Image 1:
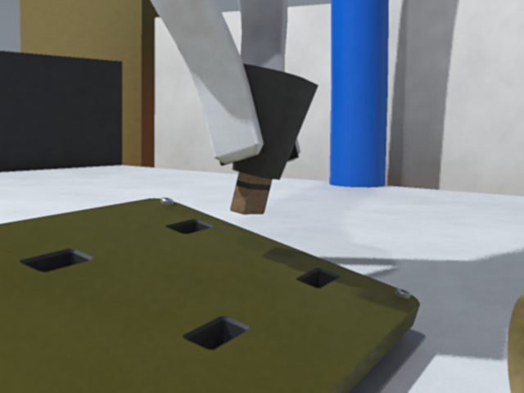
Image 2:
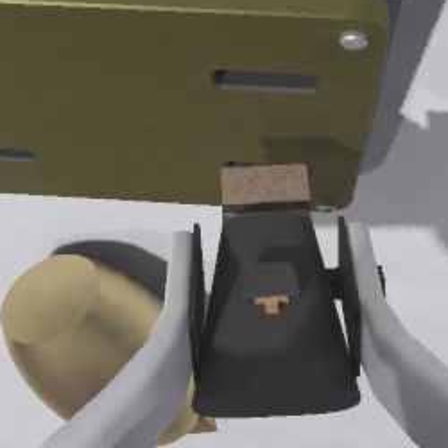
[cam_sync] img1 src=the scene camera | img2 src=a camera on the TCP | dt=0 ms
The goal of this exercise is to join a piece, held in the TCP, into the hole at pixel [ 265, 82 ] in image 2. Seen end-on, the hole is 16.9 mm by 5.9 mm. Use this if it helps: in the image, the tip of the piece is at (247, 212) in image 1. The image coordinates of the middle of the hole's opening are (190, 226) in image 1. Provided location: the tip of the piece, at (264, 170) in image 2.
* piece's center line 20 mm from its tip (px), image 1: (264, 142)
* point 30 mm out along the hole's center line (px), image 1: (216, 125)
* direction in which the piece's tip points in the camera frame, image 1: [-0.23, 0.97, 0.08]
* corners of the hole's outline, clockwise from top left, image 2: (214, 71), (316, 76), (315, 92), (216, 87)
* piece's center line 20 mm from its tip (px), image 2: (270, 281)
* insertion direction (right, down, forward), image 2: [0.07, -0.86, 0.51]
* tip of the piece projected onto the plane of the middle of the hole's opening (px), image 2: (267, 120)
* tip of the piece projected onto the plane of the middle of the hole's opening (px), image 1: (238, 245)
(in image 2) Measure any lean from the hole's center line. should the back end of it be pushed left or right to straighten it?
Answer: left
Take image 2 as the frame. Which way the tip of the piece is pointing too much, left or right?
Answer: It points too much to the left.
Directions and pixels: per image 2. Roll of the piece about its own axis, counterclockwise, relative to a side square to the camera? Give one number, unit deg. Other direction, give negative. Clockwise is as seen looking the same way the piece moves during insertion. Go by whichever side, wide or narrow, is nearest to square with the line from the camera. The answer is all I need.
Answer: -1
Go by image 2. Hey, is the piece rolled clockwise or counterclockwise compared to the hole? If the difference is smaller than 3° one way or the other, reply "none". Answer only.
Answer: none
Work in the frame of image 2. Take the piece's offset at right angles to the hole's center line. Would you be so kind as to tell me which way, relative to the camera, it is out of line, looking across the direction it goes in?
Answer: Away from the camera
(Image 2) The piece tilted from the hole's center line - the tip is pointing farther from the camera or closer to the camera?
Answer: farther
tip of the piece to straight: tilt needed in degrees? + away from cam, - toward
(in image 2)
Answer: -5°
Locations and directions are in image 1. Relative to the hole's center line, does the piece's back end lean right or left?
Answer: left
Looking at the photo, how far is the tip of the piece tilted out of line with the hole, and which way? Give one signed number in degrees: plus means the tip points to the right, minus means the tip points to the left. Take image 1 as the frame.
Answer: 2°
